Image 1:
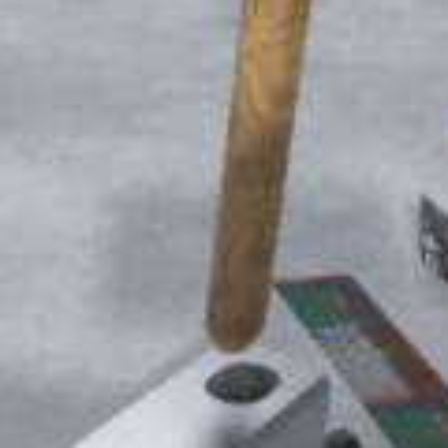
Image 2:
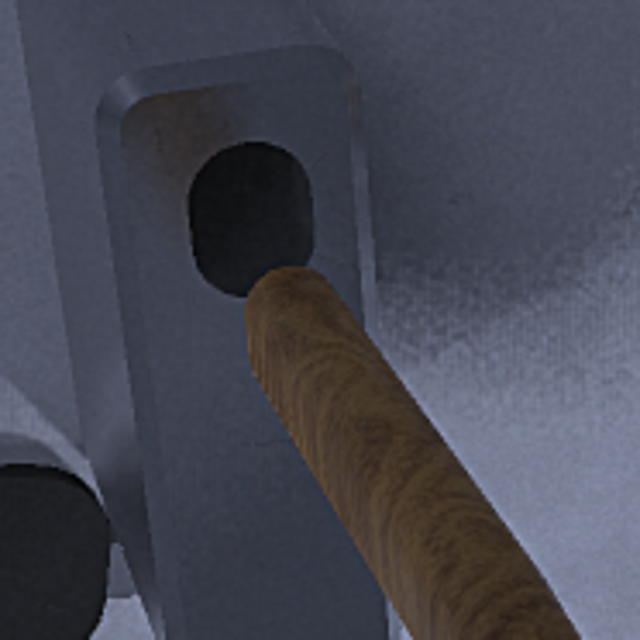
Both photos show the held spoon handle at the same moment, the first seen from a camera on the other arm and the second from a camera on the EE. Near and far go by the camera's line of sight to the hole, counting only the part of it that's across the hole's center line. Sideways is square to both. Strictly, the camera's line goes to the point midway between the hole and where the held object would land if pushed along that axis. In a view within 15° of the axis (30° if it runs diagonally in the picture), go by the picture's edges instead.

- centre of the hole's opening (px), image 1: (242, 382)
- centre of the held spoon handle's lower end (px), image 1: (232, 345)
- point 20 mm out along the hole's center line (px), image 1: (252, 282)
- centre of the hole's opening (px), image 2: (252, 221)
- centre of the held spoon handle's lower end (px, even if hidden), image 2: (283, 315)
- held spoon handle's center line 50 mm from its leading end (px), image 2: (442, 556)
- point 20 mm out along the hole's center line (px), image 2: (306, 314)
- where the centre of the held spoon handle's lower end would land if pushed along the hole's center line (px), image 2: (257, 270)
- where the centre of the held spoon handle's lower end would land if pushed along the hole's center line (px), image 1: (228, 394)

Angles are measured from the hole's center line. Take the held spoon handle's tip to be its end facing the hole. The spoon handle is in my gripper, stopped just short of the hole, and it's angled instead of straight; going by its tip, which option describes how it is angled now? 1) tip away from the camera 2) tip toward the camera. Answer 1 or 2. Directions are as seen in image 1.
2

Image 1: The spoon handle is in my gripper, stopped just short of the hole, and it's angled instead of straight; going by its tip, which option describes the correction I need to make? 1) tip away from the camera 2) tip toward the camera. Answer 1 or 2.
1

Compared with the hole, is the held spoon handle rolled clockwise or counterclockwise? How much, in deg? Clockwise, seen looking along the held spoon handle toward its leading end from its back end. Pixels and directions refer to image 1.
0 deg

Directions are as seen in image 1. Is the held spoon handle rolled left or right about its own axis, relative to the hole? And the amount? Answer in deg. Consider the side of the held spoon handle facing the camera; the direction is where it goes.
0 deg

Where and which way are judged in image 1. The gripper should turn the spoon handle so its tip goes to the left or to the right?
So the tip goes to the right.

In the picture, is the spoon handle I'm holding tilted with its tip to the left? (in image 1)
Yes

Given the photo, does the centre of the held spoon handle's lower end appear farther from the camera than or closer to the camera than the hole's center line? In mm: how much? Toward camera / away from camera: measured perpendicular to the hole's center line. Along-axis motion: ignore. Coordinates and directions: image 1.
closer, 4.5 mm
